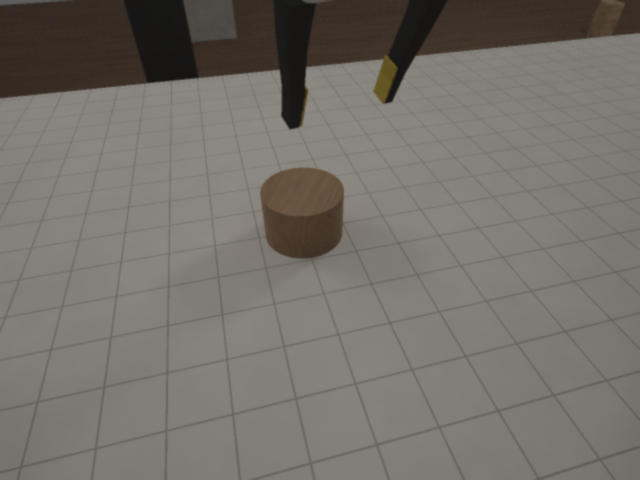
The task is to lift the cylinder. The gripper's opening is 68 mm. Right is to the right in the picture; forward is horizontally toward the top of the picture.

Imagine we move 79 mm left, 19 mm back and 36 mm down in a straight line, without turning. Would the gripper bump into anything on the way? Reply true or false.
false
